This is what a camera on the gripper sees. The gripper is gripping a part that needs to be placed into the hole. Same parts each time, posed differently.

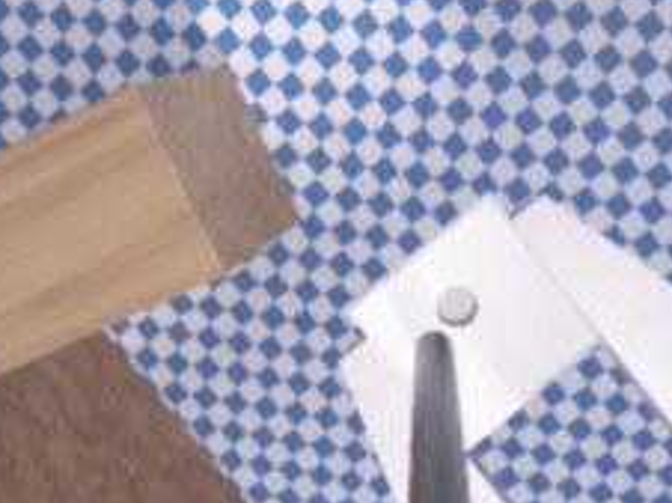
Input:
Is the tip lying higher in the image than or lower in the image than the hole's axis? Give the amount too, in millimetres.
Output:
7 mm lower
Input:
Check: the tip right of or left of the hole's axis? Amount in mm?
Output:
4 mm left
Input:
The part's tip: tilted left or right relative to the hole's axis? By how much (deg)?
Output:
0°
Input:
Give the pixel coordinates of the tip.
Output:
(434, 350)
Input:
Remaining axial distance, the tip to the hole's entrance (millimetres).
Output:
Can't tell exactly from nearly end-on: probably 0 to 21 mm. A side view would settle it.

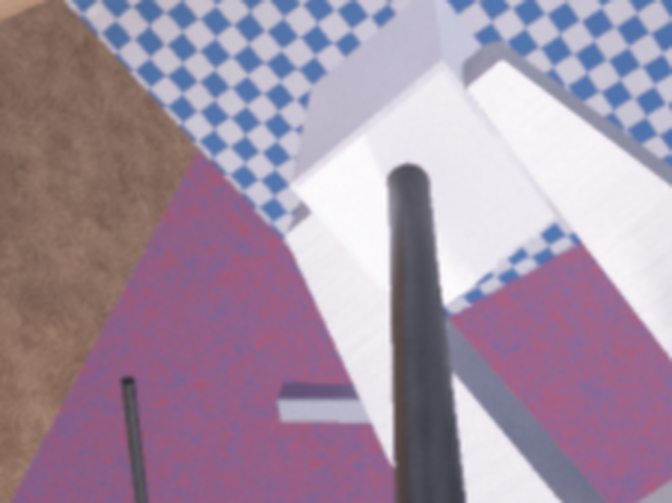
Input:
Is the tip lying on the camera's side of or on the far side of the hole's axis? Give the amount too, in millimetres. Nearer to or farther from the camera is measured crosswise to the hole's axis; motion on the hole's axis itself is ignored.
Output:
0 mm
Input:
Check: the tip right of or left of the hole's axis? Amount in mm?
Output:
0 mm
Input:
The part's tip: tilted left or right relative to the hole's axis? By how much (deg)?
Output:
1° left
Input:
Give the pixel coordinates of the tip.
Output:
(408, 185)
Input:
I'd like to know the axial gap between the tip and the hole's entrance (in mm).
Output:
0

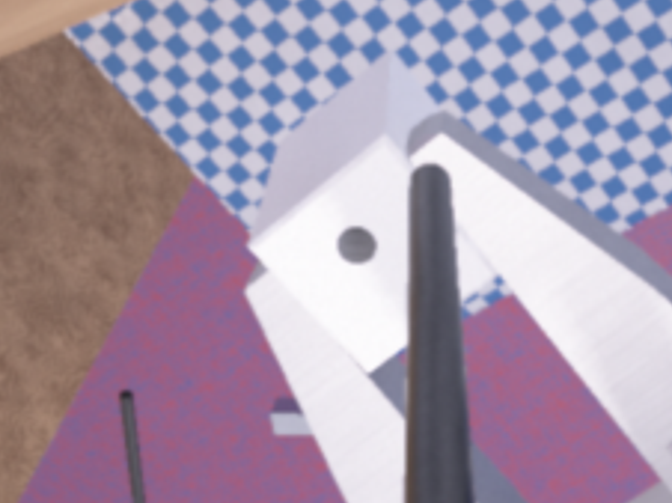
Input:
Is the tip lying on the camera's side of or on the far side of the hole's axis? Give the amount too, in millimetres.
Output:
15 mm to the camera's side
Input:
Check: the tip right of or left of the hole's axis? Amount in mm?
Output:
11 mm right
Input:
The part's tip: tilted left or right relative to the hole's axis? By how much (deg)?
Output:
0°
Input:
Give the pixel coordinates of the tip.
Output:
(430, 183)
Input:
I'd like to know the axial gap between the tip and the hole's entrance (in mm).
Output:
12

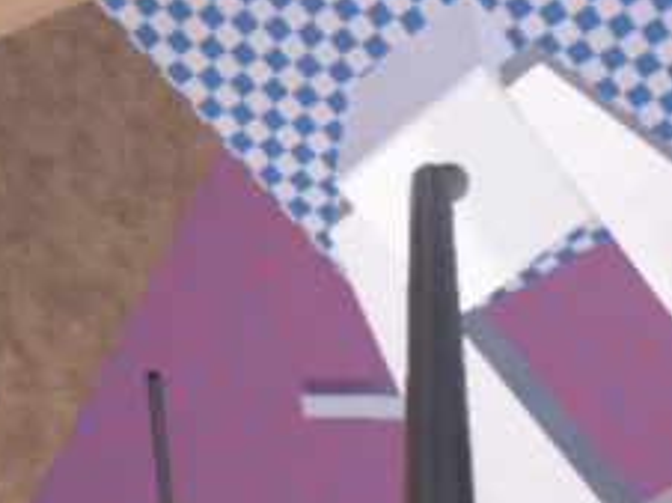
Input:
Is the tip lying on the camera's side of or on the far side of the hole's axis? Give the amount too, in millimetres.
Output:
3 mm to the camera's side
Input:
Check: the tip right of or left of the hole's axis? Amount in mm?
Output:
3 mm left
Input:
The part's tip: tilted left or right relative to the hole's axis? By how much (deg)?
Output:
0°
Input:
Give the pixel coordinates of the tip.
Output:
(430, 183)
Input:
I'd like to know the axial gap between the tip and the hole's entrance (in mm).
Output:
7

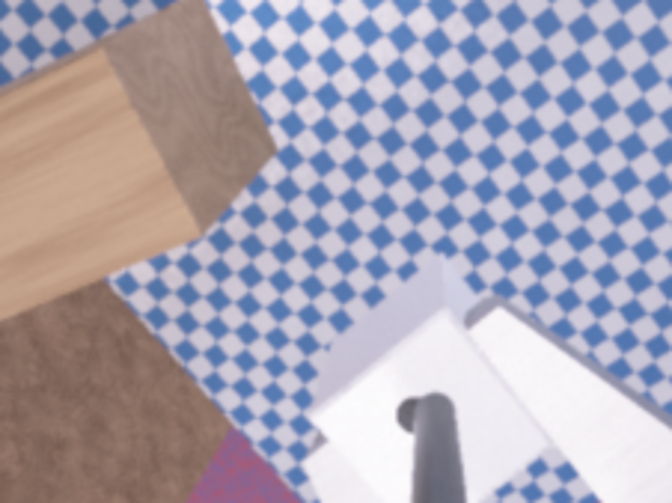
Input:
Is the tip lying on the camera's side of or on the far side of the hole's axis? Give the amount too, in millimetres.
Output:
3 mm to the camera's side
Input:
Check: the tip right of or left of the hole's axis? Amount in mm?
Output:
3 mm right
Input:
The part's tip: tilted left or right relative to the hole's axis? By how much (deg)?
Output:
0°
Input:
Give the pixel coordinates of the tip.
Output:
(435, 412)
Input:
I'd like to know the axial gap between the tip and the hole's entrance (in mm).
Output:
7

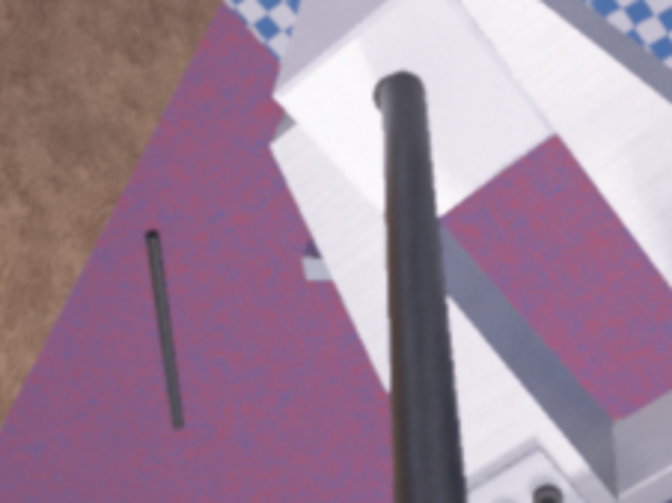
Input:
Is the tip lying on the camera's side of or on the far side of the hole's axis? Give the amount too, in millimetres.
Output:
1 mm to the camera's side
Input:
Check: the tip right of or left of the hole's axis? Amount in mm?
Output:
1 mm right
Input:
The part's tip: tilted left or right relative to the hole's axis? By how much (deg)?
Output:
4° left
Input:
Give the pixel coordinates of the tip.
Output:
(403, 92)
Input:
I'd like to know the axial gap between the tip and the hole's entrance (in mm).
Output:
0

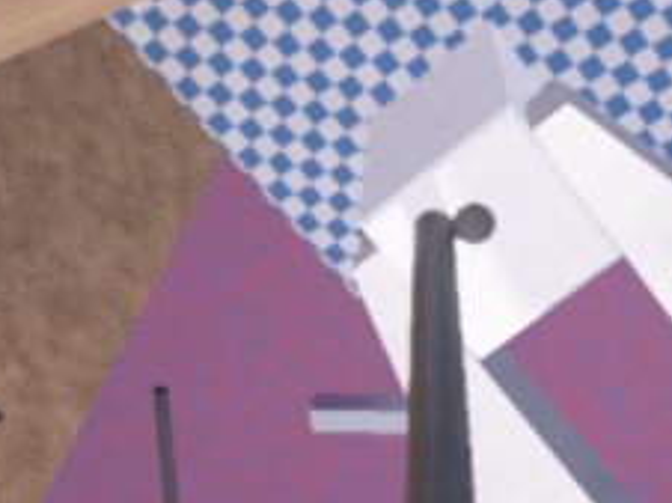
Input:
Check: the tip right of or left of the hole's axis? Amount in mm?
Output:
6 mm left
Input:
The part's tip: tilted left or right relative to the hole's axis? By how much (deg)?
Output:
0°
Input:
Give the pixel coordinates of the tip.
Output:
(433, 230)
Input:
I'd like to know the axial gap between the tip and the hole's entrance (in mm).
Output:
1

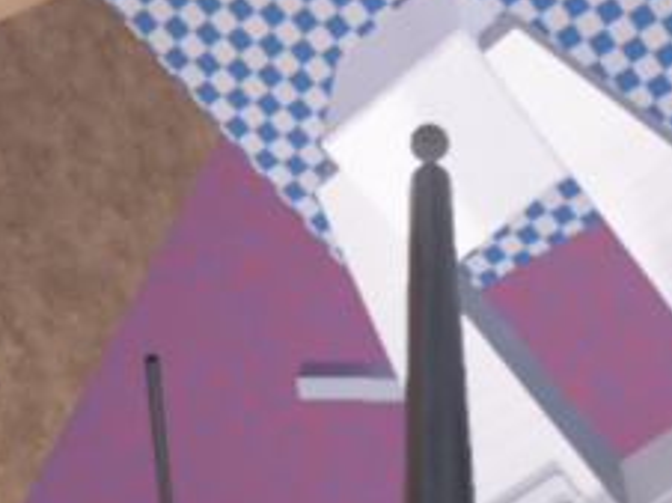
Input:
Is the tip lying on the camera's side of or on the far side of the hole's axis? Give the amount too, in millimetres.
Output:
0 mm
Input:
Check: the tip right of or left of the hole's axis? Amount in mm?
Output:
0 mm
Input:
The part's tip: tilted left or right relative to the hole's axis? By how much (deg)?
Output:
0°
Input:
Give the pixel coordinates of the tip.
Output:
(430, 183)
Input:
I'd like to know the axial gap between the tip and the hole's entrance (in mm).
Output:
20
